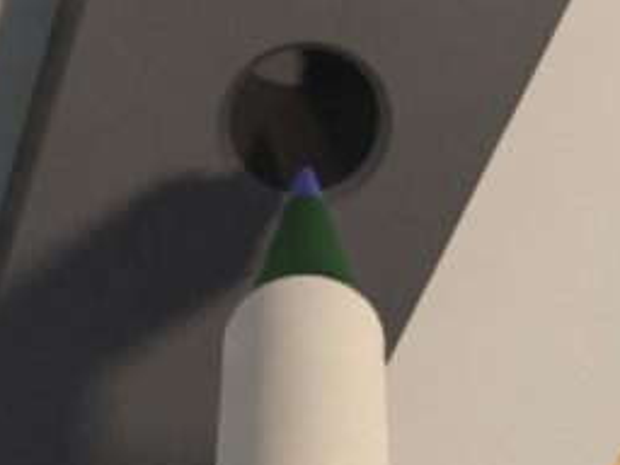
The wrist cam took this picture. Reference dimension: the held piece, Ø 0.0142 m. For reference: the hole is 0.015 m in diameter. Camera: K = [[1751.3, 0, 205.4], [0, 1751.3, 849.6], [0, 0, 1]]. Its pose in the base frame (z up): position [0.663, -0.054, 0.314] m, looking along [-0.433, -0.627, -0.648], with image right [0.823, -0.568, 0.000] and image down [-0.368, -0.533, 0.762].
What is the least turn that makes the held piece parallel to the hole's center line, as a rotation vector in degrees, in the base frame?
[1, 2, 0]

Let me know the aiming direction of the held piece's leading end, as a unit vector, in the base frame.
[0.04, -0.02, -1.00]

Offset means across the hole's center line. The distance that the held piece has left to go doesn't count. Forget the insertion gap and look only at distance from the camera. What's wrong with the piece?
Too far from the camera.

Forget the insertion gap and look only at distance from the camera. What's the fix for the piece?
Move it toward the camera.

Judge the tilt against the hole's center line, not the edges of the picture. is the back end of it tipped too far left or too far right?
left

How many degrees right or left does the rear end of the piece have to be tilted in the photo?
2° right.

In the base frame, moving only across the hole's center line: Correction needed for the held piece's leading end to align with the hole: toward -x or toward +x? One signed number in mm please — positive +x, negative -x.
2

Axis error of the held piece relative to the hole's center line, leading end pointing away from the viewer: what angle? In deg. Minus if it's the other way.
0

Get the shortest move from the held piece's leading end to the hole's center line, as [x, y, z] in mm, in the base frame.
[1.9, 3.1, 0.0]

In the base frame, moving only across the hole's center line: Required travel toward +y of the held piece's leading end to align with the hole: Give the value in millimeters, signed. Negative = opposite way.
3

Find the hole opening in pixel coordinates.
(304, 129)

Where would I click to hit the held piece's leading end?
(305, 173)

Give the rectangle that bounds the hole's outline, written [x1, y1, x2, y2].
[228, 54, 380, 199]

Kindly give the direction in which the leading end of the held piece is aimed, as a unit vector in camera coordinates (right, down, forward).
[0.04, -0.76, 0.64]

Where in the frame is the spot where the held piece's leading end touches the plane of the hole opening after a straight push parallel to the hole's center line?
(305, 163)

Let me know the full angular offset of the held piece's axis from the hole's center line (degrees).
2 deg
